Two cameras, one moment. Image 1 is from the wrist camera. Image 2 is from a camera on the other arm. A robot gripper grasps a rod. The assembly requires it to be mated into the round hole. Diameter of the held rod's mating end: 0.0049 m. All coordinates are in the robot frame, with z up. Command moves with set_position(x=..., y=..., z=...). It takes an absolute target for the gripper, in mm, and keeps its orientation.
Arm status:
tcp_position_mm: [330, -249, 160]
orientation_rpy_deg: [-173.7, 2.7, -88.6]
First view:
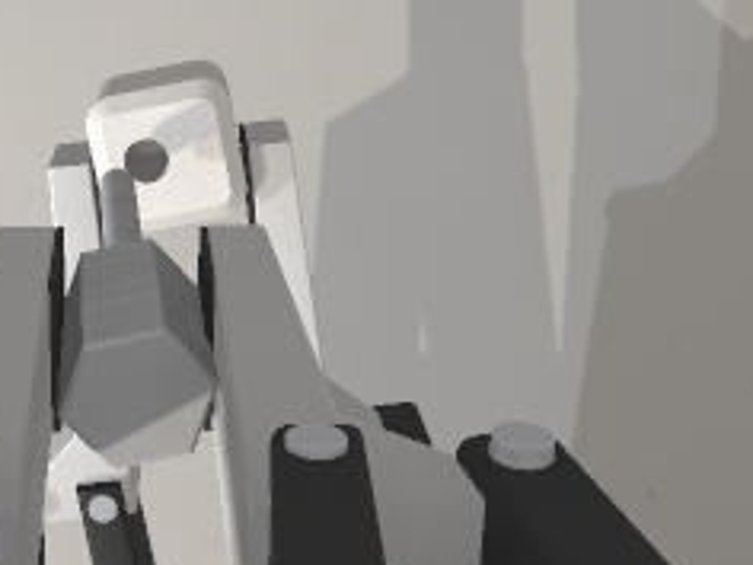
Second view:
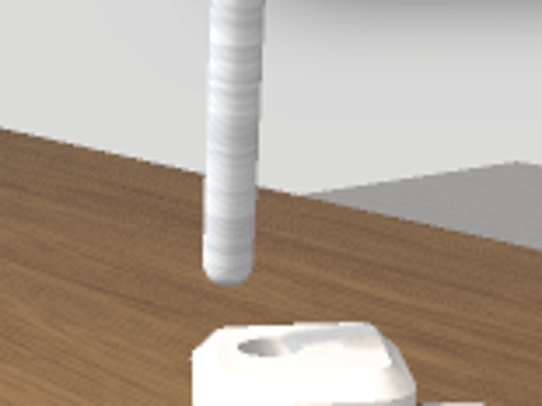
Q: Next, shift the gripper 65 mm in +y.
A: set_position(x=330, y=-184, z=160)
